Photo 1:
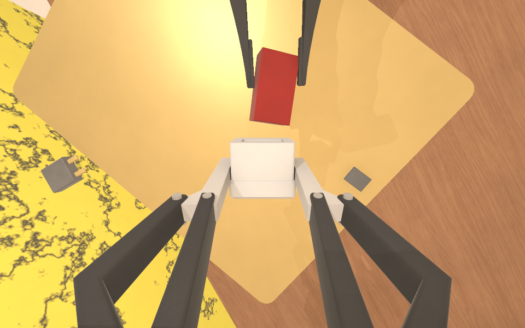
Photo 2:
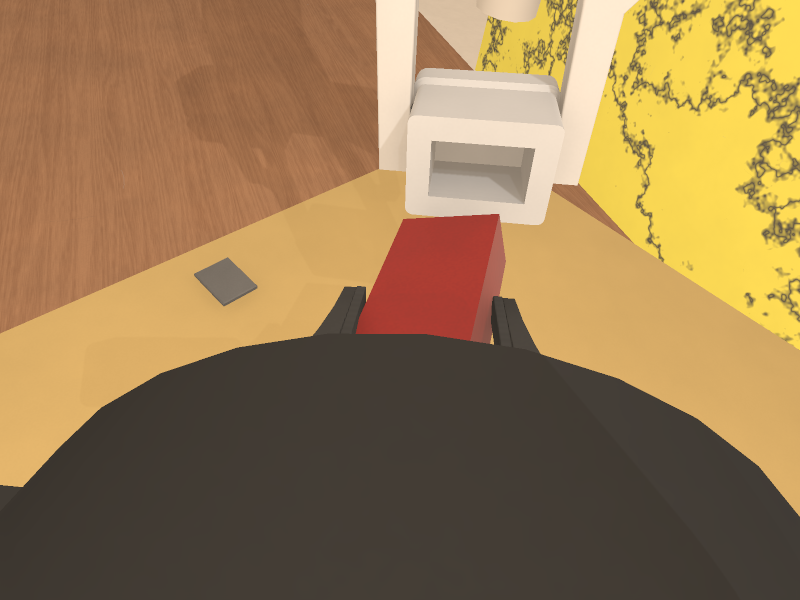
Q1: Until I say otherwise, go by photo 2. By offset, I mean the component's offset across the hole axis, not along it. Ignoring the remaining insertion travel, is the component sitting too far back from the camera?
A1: Yes.
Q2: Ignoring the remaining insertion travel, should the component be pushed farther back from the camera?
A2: No.
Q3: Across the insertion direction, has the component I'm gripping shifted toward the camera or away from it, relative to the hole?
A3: It has shifted away from the camera.
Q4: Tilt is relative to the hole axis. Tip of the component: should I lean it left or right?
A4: Left.
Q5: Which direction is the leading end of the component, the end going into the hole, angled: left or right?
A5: right
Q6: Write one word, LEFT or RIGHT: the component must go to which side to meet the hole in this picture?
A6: RIGHT
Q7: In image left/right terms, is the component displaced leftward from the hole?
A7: Yes
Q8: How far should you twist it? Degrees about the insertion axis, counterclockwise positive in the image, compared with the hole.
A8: -15
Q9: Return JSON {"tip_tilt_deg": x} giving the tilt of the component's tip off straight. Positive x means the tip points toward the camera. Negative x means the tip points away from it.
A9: {"tip_tilt_deg": 4}
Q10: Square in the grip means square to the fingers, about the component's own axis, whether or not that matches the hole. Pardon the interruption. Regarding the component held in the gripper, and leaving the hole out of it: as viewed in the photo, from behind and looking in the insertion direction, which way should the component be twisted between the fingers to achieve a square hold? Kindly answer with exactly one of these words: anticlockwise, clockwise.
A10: clockwise
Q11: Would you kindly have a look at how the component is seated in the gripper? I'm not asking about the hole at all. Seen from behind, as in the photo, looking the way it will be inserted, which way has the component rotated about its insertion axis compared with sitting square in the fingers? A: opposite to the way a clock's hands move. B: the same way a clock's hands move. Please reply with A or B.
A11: A
